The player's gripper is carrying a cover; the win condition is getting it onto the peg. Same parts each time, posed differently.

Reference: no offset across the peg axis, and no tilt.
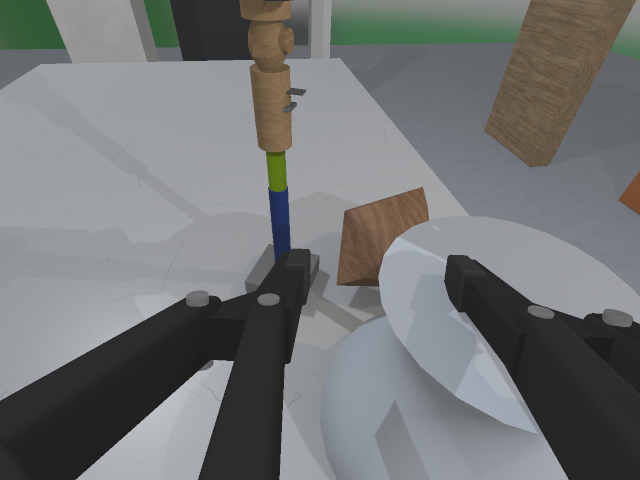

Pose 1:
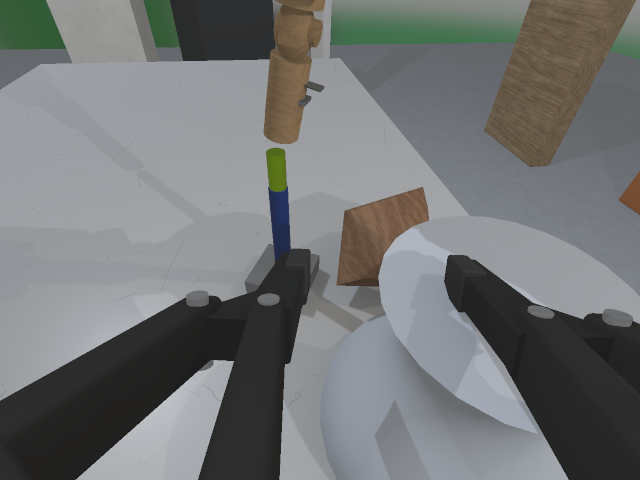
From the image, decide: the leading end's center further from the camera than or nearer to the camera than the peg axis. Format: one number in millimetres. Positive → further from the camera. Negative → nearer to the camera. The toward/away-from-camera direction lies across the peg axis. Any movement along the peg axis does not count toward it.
-2.4
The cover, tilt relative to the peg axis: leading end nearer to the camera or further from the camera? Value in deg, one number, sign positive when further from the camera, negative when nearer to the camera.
4
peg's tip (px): [275, 152]
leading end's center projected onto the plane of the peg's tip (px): [282, 154]

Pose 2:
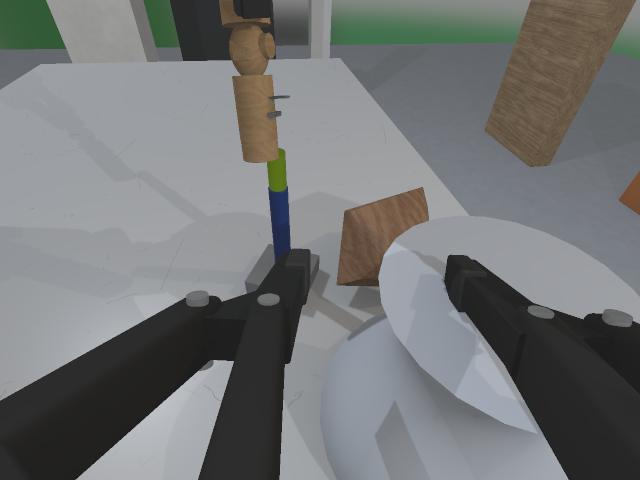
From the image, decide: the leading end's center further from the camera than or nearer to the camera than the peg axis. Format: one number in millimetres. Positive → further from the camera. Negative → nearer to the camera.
-10.6
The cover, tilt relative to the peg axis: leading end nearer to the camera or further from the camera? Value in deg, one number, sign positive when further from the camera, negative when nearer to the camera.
-16
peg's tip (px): [275, 152]
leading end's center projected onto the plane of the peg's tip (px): [261, 163]

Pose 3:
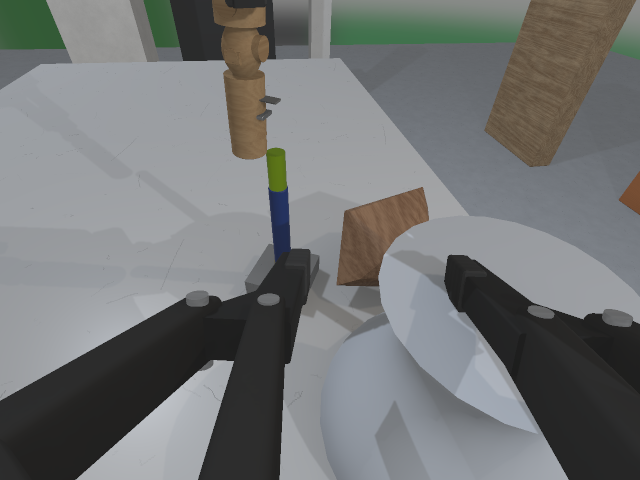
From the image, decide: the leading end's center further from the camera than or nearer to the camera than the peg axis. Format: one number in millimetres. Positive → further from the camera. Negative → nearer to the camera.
-2.5
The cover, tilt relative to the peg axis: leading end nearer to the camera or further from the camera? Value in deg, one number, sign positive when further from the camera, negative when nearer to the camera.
1
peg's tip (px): [275, 152]
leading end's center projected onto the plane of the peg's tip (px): [250, 156]

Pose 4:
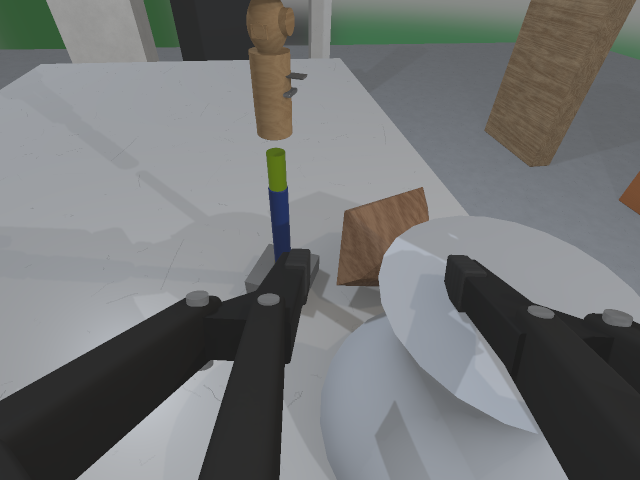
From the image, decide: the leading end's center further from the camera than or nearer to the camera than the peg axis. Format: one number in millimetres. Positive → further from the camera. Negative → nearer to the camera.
-1.3
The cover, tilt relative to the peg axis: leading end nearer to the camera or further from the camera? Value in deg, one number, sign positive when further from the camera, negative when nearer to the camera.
0
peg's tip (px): [275, 152]
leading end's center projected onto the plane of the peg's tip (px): [276, 153]

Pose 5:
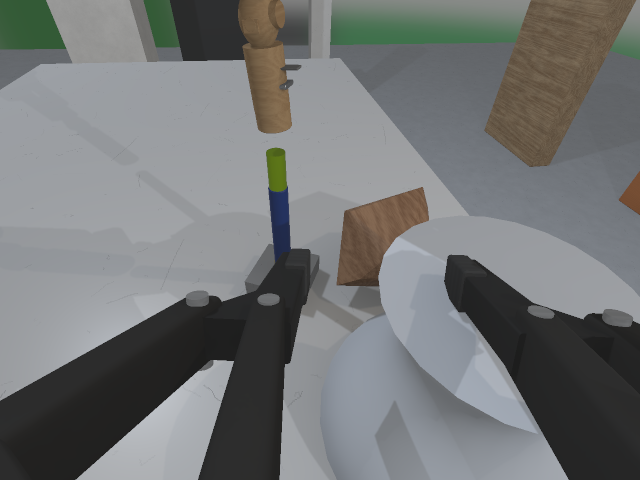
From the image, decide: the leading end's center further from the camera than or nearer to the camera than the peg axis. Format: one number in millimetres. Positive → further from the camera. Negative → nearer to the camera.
3.4
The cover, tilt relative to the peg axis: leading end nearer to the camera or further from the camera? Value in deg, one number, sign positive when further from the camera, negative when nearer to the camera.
-1
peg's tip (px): [275, 152]
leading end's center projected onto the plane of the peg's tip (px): [276, 148]

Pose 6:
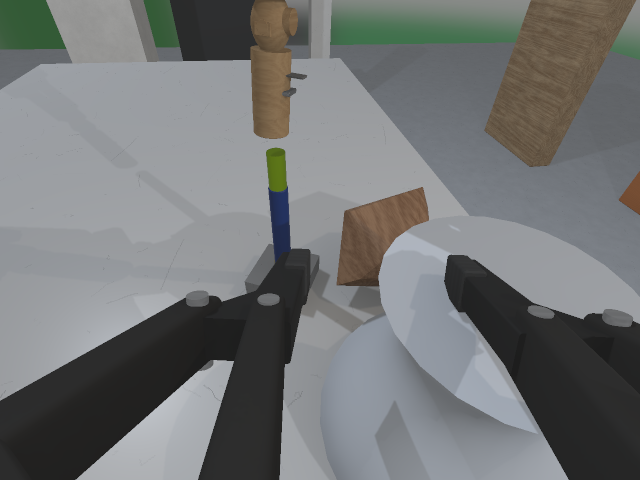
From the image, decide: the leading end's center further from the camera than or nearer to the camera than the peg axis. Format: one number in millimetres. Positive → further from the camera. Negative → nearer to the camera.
-0.8
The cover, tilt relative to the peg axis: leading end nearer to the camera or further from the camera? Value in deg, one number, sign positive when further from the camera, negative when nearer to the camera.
-3
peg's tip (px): [275, 152]
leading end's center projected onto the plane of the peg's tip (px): [272, 152]
